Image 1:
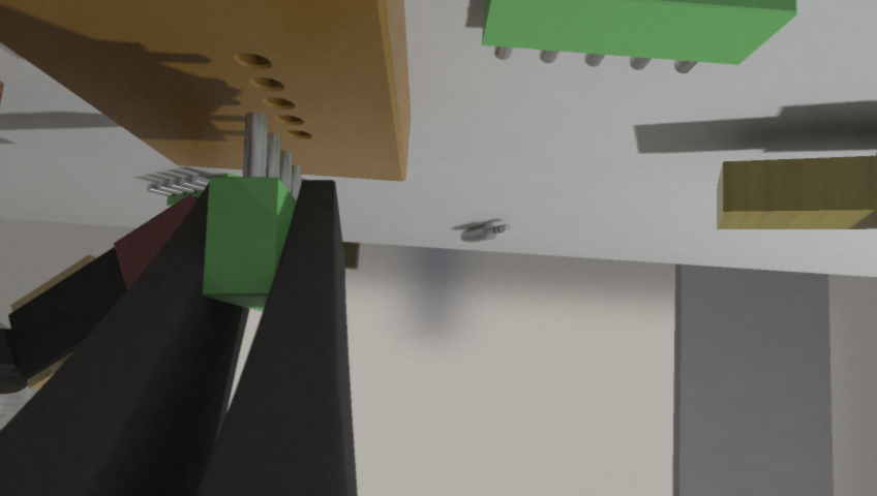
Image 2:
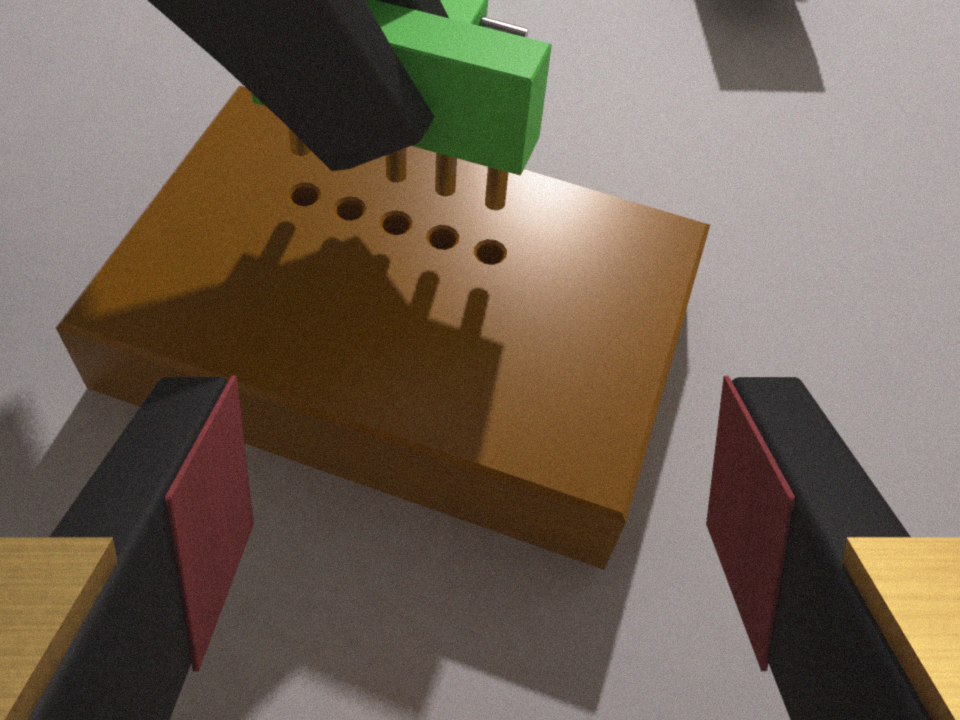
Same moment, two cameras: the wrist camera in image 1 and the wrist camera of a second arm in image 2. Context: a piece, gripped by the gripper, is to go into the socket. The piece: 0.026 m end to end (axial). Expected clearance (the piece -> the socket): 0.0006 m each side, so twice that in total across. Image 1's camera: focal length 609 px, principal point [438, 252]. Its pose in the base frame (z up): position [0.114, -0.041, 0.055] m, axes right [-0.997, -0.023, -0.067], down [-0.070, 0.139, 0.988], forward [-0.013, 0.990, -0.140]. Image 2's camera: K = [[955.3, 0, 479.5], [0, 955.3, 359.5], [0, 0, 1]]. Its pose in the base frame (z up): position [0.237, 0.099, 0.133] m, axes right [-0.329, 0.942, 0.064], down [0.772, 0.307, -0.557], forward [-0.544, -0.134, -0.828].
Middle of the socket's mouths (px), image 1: [279, 103]
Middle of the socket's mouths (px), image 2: [396, 222]
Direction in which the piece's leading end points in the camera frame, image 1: [0.00, -0.99, 0.17]

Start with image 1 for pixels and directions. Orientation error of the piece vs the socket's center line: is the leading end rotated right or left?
Left
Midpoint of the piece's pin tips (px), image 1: [282, 153]
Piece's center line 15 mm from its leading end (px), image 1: [279, 240]
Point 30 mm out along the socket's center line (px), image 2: [393, 71]
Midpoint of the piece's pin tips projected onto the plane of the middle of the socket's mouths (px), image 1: [288, 103]
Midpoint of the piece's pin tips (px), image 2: [396, 175]
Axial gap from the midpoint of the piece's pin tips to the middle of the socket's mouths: 8.8 mm

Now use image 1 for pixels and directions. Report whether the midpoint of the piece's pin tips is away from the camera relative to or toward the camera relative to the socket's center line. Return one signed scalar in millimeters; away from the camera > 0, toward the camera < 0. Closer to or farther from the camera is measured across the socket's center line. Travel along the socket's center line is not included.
-0.9

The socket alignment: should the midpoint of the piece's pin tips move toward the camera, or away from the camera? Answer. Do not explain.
Away
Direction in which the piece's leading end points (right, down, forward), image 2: [-0.06, 0.62, 0.78]
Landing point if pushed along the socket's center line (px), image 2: [396, 215]
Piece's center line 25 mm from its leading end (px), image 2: [394, 31]
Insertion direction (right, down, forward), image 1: [0.07, -0.99, 0.14]
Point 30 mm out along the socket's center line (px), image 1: [260, 278]

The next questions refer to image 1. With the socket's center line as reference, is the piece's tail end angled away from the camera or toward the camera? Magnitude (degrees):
Toward, 3°

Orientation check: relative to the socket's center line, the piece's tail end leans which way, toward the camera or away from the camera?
Toward

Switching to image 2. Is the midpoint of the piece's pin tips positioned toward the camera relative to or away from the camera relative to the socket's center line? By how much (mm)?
Away, 1.7 mm
